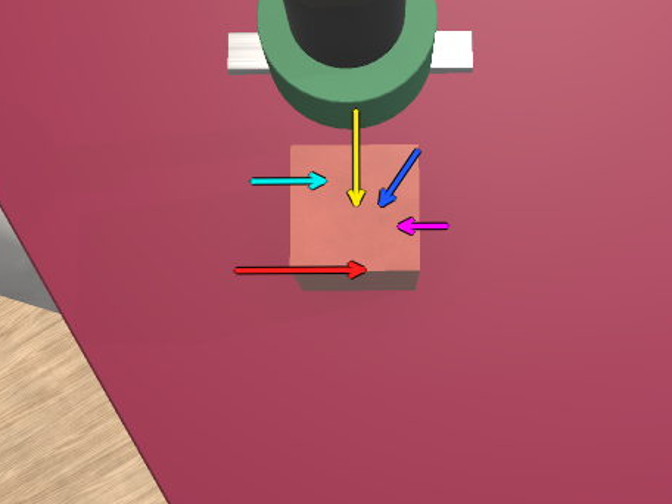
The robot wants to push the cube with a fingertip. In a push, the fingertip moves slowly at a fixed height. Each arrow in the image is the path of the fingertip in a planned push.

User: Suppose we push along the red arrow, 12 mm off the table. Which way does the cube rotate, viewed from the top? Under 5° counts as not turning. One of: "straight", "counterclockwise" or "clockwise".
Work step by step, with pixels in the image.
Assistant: The push goes from (236, 270) to (362, 269).
In the image, it goes mostly right.
The center of mass is at (357, 222). Projected to the push's height, it's at (358, 230).
The push's line passes below the center of mass.
Pushing right, below the center of mass, turns it counterclockwise.
Answer: counterclockwise
